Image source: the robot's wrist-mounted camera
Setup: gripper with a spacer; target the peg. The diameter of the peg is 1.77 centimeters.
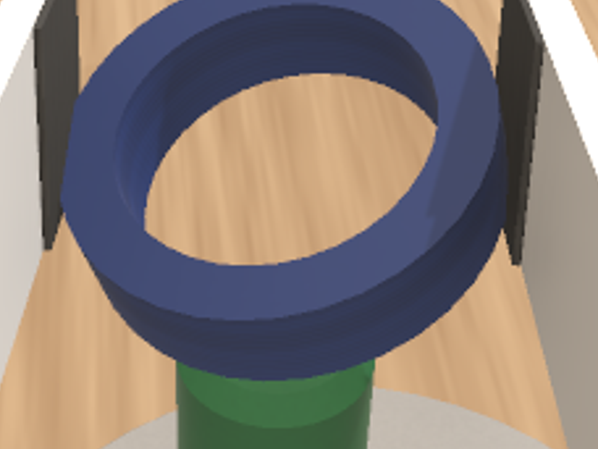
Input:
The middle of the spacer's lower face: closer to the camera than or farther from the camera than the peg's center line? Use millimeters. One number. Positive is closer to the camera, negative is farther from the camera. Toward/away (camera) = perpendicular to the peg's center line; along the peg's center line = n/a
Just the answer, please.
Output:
0.5
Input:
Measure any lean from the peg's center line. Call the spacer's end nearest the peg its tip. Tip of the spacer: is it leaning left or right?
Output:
Right.
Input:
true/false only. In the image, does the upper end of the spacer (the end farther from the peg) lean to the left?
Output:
true
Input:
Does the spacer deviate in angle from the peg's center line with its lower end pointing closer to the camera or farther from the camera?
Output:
farther
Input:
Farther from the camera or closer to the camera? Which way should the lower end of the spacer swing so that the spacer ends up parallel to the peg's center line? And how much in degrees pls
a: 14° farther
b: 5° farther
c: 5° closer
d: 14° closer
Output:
d
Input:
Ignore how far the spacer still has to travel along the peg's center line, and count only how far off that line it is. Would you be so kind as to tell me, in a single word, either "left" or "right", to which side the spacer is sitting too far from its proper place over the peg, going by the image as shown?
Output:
right
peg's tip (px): (276, 336)
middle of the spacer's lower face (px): (296, 193)
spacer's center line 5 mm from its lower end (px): (282, 155)
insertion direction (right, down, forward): [-0.02, 0.81, 0.58]
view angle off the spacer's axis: 39°
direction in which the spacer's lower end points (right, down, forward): [0.23, 0.64, 0.74]
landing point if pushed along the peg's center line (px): (289, 341)
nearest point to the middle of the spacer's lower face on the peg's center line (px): (281, 188)
